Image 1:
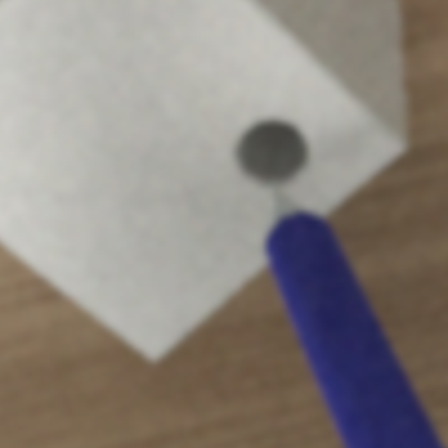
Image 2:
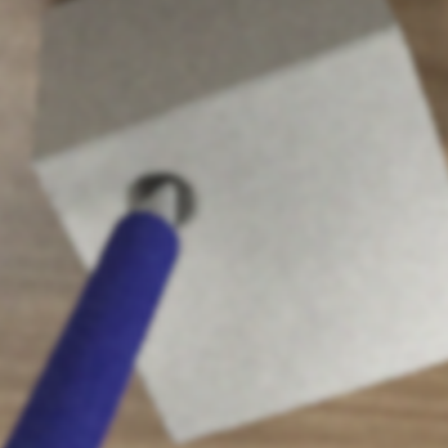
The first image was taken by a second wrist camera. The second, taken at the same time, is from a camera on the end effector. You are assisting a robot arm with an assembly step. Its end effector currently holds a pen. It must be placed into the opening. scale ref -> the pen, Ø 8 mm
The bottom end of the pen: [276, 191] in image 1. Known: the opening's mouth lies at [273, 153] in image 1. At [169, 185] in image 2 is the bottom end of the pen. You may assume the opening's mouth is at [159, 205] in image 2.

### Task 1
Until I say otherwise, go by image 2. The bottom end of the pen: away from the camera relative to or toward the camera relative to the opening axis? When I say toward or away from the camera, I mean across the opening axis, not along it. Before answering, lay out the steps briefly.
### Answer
Image 2: leading end at [169, 185], opening at [159, 205]
Image 1: leading end at [276, 191], opening at [273, 153]
Let g be the gap along the axis, d the offset away from image 2's camera, and s the offset to the right in image 2
s ≈ 1.3 mm
In image 2 it looks -2.1 mm out along the axis: 0.53 g + 0.85 d - 0.01 s = -2.1
In image 1 it looks 4.4 mm out along the axis: 0.5 g - 0.74 d + 0.45 s = 4.4
Solving: g = 2.1 mm, d = -3.8 mm
Answer: toward
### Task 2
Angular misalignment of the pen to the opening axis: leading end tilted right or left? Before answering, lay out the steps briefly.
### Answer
Leading end at [169, 185]
30 mm back along its center line: [104, 335]
If it were straight, that would be at [180, 349]
The difference has a component of 75.8 px left
At about 10.23 px/mm, that's 75.8 / 10.23 = 7.4 mm
Its tail end leans asin(7.4 / 30) = 14° that way, so its leading end points right
Answer: right
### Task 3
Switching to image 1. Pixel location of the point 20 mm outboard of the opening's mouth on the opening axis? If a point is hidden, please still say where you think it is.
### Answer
[264, 249]
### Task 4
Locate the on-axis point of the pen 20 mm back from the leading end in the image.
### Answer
[314, 277]
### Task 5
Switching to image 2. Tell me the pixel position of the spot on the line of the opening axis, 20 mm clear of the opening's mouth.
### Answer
[165, 306]
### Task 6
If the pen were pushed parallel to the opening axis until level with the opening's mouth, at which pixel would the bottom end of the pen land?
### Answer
[168, 176]
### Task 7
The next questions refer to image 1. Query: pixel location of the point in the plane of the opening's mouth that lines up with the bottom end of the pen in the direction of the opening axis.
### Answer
[277, 182]
